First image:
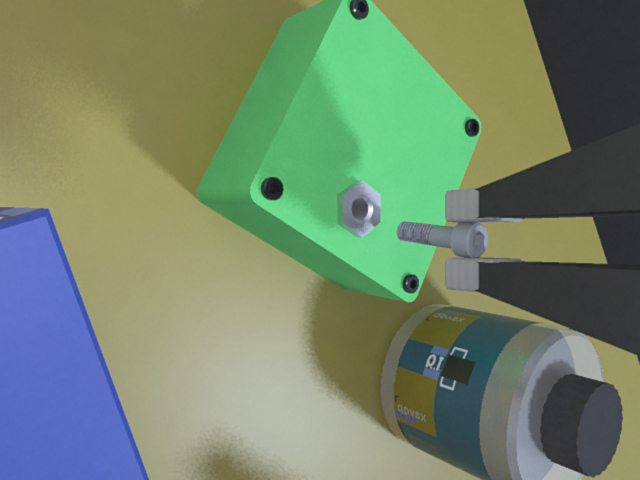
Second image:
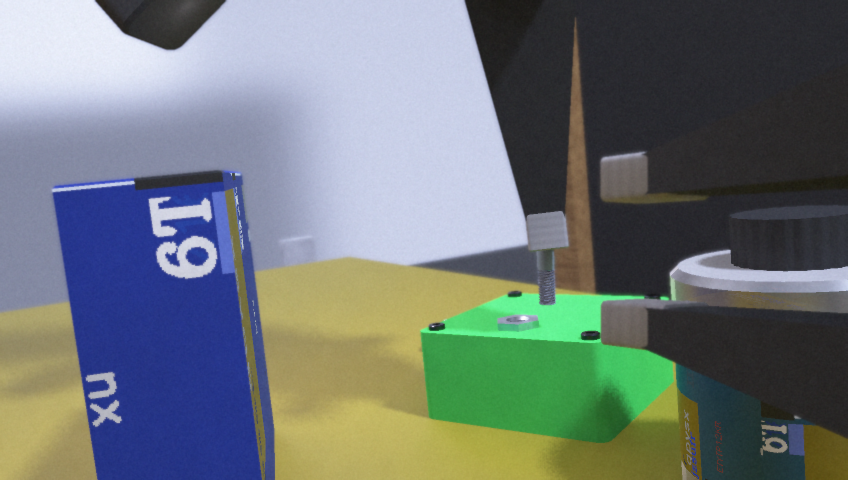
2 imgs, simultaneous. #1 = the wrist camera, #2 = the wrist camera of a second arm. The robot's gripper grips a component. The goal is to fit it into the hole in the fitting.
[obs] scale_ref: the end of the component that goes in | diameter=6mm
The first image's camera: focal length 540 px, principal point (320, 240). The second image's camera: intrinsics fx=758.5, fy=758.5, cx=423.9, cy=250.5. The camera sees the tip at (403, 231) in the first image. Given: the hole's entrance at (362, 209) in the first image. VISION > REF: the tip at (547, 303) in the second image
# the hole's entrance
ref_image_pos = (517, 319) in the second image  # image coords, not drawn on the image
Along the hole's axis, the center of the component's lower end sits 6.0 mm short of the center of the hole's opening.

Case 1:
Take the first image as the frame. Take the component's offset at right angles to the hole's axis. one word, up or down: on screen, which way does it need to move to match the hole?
up

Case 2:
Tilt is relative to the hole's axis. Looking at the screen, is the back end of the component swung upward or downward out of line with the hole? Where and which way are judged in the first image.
downward

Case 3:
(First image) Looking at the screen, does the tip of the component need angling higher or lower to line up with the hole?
Lower

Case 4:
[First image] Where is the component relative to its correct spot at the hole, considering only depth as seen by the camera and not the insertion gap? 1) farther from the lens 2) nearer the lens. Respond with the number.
1

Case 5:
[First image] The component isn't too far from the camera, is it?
Yes, it is.
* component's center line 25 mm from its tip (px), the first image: (475, 240)
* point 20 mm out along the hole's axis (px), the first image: (413, 209)
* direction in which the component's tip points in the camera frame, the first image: [-0.62, -0.11, 0.77]
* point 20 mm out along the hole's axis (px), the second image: (512, 263)
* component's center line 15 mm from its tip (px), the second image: (545, 260)
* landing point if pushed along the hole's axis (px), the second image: (548, 320)
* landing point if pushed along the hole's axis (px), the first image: (388, 230)

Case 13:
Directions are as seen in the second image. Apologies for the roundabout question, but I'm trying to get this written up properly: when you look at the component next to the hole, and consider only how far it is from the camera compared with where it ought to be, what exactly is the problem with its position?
It's too close to the camera

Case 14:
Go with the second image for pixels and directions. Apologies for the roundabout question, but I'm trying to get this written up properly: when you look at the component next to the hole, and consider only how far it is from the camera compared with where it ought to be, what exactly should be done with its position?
Move it farther from the camera

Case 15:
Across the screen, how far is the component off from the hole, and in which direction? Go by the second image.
10.7 mm to the right

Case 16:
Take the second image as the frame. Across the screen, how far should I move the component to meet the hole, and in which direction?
10.7 mm to the left
